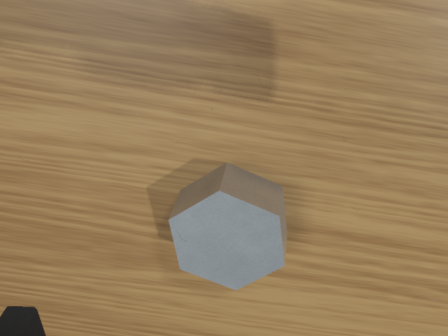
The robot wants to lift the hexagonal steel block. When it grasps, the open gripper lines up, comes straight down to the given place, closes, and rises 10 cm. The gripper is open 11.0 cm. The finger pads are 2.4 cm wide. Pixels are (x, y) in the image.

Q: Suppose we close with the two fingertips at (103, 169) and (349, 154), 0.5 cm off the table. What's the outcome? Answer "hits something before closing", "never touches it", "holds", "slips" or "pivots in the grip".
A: slips
